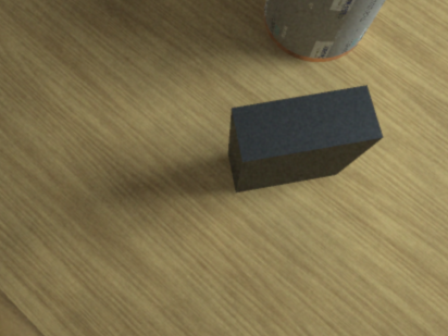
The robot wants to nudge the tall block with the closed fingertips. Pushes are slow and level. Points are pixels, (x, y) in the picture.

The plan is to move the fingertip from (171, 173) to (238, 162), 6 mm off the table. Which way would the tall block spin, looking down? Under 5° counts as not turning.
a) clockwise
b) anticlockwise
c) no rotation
c
